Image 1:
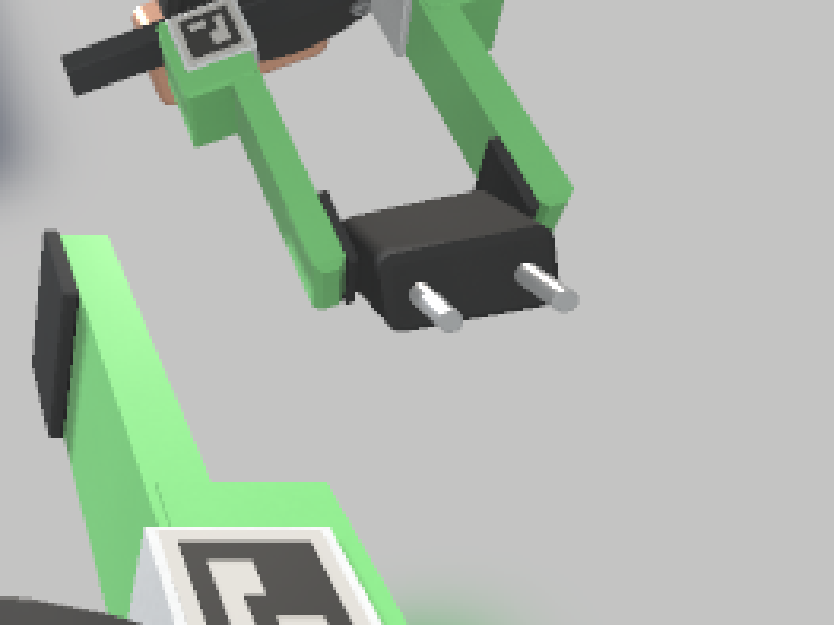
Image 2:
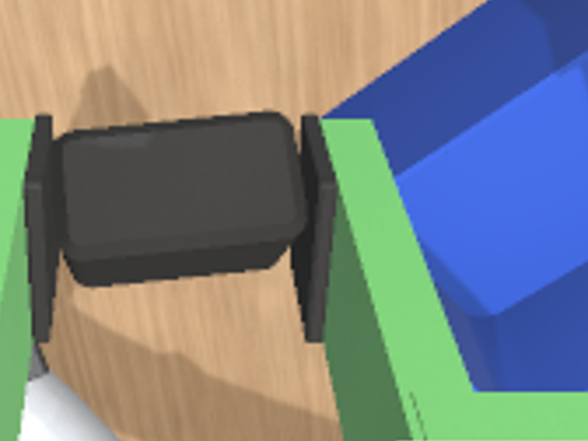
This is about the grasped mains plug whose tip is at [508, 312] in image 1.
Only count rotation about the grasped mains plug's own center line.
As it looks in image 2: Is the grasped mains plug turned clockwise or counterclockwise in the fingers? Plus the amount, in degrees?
Counterclockwise, 6.0°

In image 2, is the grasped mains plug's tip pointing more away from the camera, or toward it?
Away
